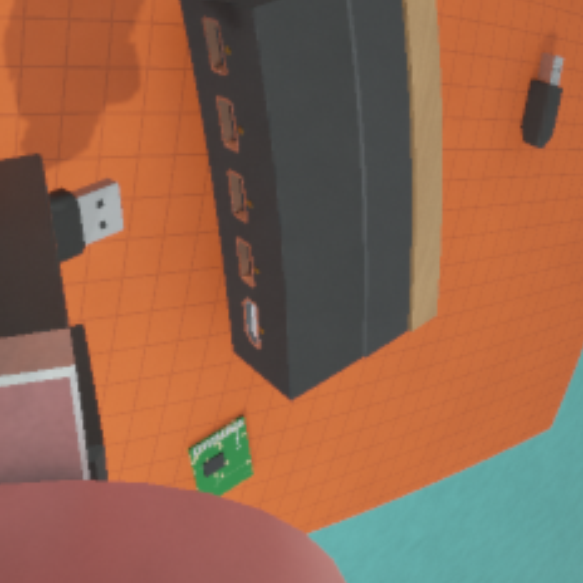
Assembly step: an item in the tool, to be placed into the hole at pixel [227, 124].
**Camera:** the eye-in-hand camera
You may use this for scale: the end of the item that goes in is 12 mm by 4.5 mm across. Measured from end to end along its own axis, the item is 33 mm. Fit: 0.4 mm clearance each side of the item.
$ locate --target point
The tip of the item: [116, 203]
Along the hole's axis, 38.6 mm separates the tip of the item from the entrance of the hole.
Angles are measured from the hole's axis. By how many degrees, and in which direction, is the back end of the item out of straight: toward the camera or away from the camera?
8°, toward the camera
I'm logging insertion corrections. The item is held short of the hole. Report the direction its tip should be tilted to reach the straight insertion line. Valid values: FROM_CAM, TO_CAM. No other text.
TO_CAM
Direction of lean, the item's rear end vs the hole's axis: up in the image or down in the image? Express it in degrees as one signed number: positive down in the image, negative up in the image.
-2
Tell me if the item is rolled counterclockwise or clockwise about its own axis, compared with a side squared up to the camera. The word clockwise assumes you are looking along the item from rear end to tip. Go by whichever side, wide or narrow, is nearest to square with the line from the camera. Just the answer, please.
Clockwise
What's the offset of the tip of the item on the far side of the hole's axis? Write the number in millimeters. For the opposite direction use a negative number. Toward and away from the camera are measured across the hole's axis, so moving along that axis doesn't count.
-4.6
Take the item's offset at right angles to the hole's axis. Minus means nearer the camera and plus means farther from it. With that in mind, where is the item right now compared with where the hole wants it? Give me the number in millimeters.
-4.6 mm
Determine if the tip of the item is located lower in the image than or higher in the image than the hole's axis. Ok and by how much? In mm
Lower, 6.8 mm
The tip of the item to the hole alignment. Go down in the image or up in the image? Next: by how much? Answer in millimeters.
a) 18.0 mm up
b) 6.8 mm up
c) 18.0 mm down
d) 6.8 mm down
b
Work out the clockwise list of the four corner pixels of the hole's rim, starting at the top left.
[218, 98], [230, 103], [237, 149], [225, 144]
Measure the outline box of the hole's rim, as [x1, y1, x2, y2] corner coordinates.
[218, 98, 237, 149]
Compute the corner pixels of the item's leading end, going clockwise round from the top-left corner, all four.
[107, 177], [119, 182], [124, 229], [113, 223]
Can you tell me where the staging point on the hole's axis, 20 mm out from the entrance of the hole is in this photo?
[163, 151]
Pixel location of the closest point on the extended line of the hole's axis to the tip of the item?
[98, 179]
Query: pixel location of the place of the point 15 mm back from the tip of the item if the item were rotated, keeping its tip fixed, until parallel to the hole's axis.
[59, 228]
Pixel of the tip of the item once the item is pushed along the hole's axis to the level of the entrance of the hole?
[247, 145]
